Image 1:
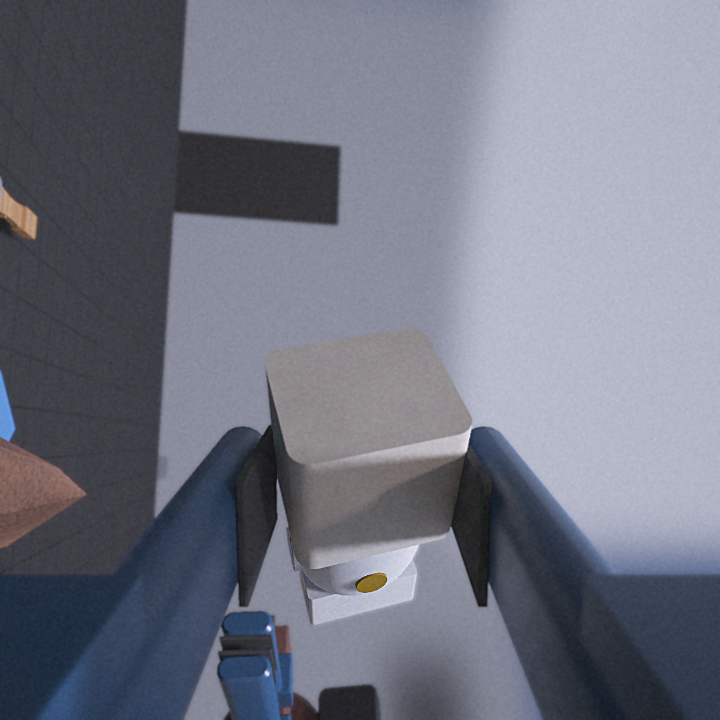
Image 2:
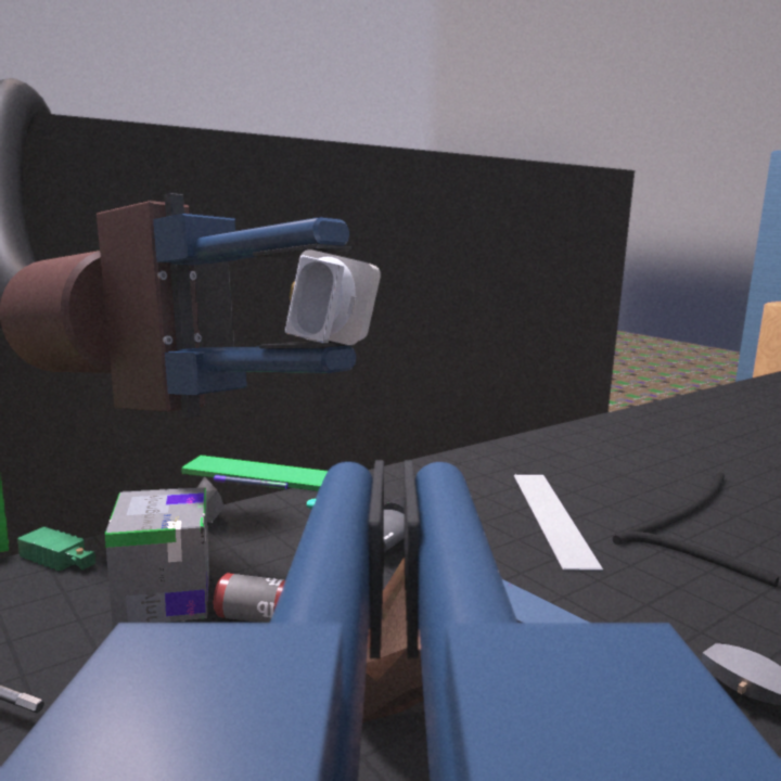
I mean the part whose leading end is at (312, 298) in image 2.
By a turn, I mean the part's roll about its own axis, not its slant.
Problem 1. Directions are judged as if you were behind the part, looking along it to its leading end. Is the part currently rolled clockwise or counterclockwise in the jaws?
counterclockwise
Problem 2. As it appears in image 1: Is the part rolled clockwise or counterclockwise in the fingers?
counterclockwise
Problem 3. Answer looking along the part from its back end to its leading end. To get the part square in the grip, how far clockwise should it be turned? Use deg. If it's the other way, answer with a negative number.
16
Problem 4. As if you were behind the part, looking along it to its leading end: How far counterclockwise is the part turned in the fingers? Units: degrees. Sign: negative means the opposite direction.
16
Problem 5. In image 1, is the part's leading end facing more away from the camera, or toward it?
away
